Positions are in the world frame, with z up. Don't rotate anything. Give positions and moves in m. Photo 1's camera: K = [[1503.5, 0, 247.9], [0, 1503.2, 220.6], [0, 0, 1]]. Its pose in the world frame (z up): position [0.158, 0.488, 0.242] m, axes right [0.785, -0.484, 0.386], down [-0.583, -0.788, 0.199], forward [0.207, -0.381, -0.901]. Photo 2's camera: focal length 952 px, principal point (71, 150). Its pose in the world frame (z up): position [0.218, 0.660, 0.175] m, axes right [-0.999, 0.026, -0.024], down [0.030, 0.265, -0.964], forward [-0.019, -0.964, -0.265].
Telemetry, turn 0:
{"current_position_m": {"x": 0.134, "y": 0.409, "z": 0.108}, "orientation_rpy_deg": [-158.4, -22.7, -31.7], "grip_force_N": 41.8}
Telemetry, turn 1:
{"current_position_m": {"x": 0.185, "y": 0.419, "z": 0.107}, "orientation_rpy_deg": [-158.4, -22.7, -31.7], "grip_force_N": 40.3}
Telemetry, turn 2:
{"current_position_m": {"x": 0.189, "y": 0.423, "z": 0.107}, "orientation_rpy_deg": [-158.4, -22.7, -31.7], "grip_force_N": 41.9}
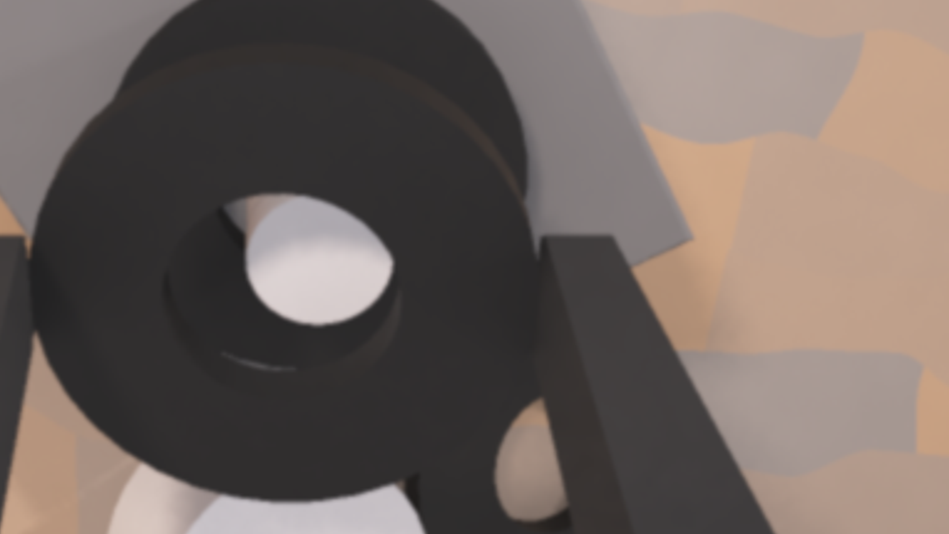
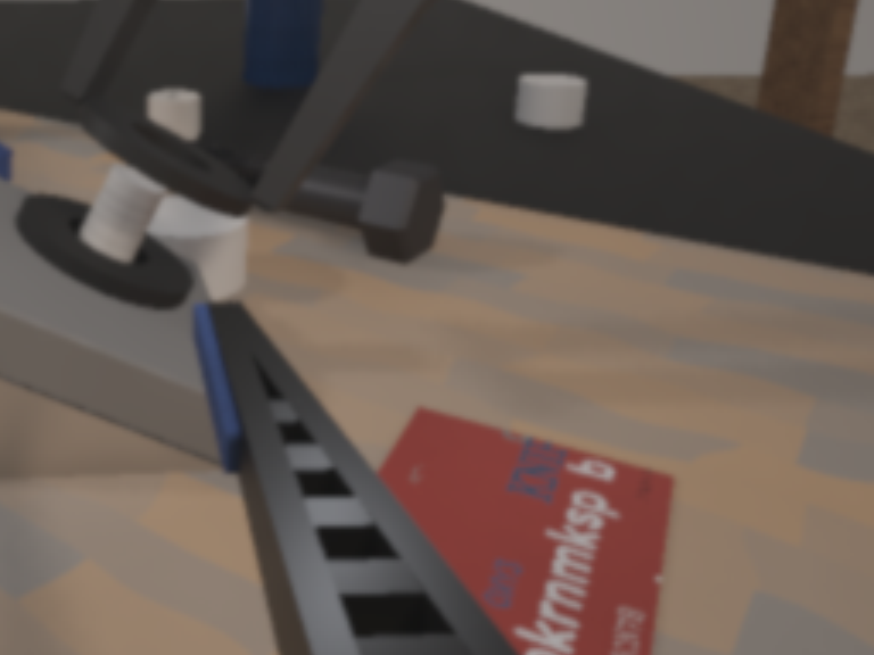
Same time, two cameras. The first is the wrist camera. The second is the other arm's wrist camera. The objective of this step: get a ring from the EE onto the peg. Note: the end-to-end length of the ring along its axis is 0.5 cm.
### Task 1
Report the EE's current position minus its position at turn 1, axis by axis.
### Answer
{"x": 0.004, "y": 0.004, "z": 0.000}
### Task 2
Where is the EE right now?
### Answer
{"x": 0.189, "y": 0.423, "z": 0.107}
